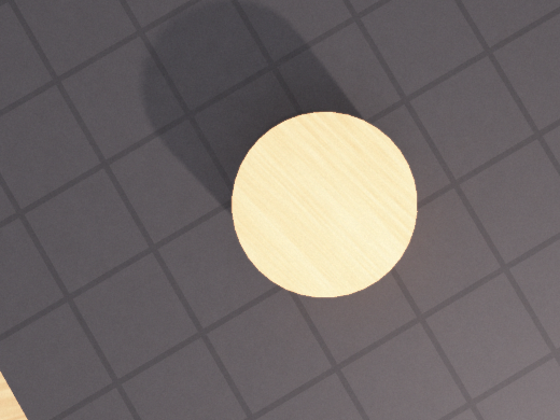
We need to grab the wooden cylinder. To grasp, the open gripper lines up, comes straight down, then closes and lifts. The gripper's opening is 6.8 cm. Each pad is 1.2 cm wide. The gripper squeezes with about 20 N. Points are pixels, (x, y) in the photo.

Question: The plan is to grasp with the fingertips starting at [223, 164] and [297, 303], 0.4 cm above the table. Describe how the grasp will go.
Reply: It slips out as the fingers close.
